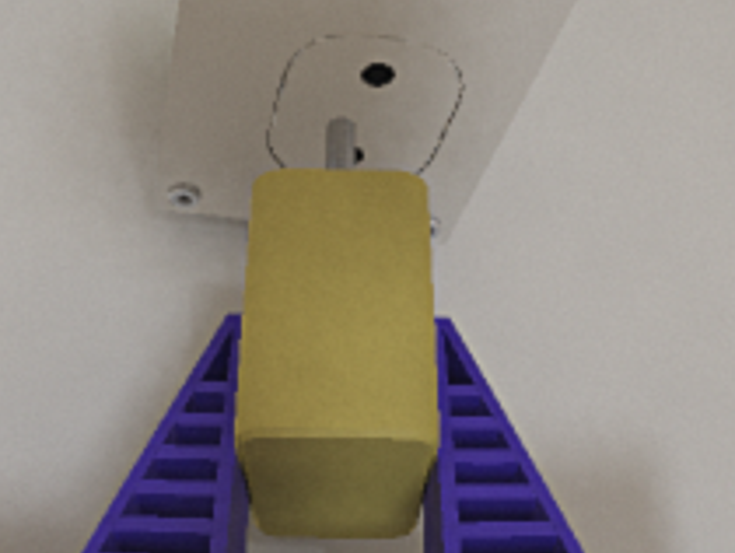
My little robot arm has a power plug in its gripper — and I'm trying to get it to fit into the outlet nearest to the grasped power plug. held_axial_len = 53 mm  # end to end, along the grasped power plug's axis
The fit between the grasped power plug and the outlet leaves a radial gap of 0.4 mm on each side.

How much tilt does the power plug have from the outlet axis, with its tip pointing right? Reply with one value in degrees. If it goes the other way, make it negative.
+1.4
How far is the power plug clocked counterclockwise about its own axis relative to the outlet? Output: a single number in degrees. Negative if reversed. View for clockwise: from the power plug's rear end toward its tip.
+12.8
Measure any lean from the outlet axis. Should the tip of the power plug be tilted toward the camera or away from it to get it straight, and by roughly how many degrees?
Away from the camera, 2.1°
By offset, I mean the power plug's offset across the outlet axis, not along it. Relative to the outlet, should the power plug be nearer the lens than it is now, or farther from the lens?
Nearer
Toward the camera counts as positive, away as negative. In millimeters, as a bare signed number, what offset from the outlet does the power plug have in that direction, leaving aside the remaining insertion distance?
-2
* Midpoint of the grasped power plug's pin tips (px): (340, 165)
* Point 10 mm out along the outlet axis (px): (364, 163)
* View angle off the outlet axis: 46.1 deg
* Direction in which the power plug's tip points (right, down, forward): [0.01, -0.88, 0.48]
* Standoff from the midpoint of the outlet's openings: 9 mm
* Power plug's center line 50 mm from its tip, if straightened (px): (345, 466)
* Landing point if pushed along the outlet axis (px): (339, 124)
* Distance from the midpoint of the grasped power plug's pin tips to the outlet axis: 4 mm
